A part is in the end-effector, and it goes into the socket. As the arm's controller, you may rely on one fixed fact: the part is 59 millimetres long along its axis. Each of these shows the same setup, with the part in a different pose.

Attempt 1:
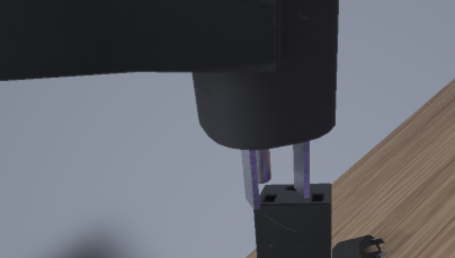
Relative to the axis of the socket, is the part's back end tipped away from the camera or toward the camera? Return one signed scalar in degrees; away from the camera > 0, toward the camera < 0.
-14
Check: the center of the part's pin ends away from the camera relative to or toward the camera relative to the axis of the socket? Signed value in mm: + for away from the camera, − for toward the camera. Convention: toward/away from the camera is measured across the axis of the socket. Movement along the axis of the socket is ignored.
-11.3
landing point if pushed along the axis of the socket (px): (271, 205)

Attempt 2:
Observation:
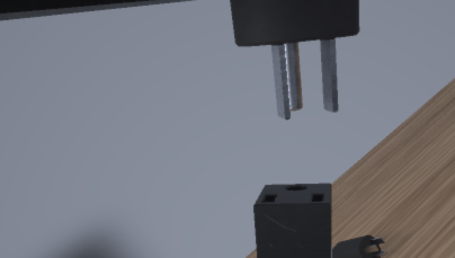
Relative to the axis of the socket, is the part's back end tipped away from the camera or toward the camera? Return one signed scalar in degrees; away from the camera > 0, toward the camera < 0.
-3
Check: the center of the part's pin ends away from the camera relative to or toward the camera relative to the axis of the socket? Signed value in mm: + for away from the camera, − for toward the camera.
4.0
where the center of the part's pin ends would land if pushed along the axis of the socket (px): (303, 189)

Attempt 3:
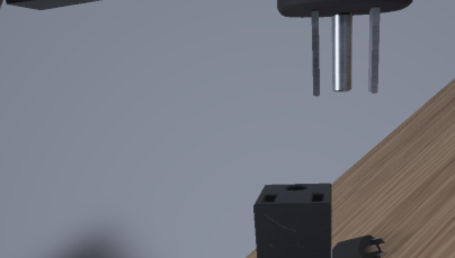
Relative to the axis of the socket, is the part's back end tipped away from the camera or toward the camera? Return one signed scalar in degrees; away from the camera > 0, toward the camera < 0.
0
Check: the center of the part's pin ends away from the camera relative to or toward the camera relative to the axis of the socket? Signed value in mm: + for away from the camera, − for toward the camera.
-7.8
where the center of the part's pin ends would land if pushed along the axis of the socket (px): (343, 198)

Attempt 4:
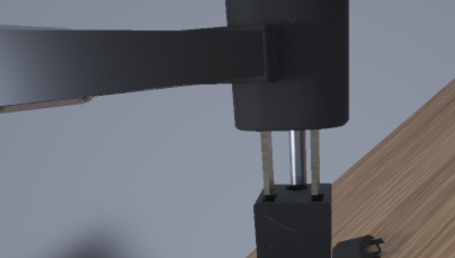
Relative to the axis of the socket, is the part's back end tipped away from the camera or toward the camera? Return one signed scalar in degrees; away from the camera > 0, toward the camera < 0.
1
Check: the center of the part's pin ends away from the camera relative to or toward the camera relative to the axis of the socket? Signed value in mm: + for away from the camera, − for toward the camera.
2.7
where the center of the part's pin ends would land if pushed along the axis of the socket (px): (295, 190)

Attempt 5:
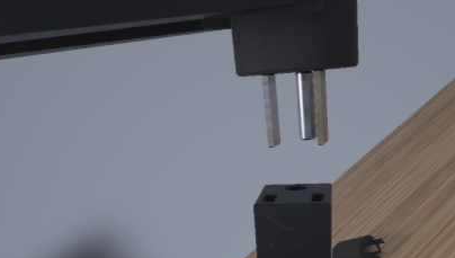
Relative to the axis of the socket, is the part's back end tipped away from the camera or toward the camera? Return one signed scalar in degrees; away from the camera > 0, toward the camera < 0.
2
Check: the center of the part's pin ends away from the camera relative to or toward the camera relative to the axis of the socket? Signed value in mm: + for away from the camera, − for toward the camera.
-0.2
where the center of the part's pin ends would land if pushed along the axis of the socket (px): (304, 192)
